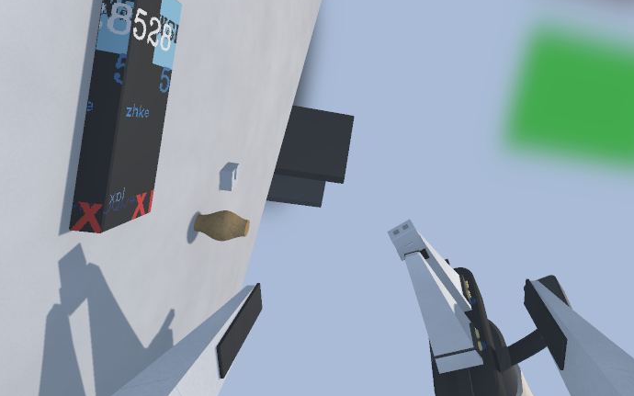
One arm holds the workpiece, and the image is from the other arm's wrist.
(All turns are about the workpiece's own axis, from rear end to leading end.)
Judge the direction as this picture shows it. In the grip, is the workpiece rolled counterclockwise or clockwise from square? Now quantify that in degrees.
18 deg counterclockwise
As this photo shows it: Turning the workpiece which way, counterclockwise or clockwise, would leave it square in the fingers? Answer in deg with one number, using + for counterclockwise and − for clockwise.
-18
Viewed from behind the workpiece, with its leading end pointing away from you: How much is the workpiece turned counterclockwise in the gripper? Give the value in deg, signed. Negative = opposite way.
-18
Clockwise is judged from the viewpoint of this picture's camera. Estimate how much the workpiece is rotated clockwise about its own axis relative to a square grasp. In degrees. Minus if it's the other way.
-18
